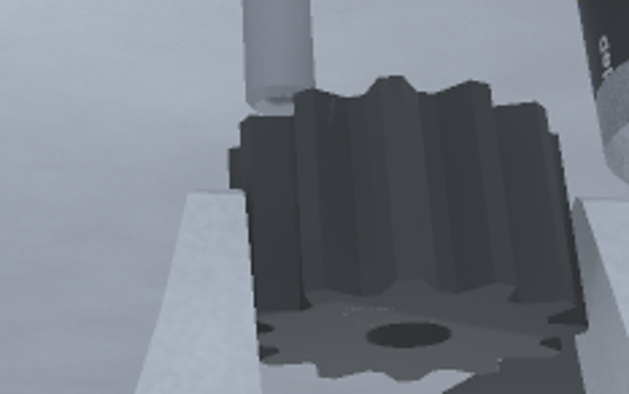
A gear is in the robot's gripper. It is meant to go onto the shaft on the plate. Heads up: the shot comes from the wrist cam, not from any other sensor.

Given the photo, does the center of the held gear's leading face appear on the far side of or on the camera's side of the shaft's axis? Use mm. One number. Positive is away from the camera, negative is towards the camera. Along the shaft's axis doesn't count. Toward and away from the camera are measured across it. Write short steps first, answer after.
Leading end at (391, 145), shaft at (281, 107)
Gap along the axis ≈ 5.7 mm
Pushed straight on, it lands at (385, 85)
Its miss has a component of 16.0 px towards the camera
Scale that way ≈ 4.3 px/mm
Offset = 16.0 / 4.3 = 3.7 mm
Answer: -3.7
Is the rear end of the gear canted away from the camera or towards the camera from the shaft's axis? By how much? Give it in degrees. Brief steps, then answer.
Leading end at (391, 145)
10 mm back along its center line: (401, 256)
If it were straight, that would be at (401, 257)
The difference has a component of 0.7 px towards the camera
At about 3.63 px/mm, that's 0.7 / 3.63 = 0.2 mm
Its rear end leans asin(0.2 / 10) = 1° that way, so its leading end points away from the camera
Answer: 1° towards
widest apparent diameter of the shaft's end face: 54 px
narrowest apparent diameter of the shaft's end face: 21 px
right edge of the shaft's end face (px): (308, 105)
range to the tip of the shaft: 14.5 cm
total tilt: 1°
